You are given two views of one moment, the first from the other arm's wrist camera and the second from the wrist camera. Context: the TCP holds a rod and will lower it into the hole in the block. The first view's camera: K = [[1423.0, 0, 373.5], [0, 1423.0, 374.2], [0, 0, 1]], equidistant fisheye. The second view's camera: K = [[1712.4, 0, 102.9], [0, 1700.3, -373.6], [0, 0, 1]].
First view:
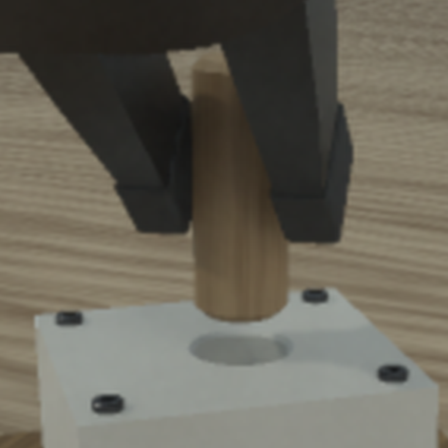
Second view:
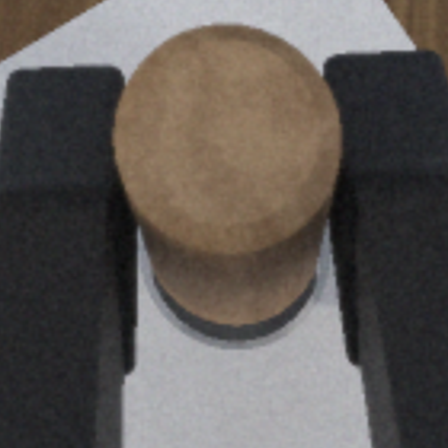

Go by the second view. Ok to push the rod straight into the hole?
Yes. It's lined up and straight, so slide it straight in.
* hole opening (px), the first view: (241, 346)
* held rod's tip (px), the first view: (241, 310)
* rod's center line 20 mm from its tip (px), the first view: (240, 192)
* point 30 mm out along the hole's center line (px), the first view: (240, 169)
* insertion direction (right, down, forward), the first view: [-0.02, 0.93, 0.36]
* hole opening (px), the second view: (234, 246)
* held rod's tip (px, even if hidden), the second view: (233, 234)
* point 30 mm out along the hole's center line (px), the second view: (230, 184)
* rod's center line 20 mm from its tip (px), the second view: (230, 191)
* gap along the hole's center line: 6.2 mm
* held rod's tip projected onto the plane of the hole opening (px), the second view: (234, 245)
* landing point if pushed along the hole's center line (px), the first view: (241, 346)
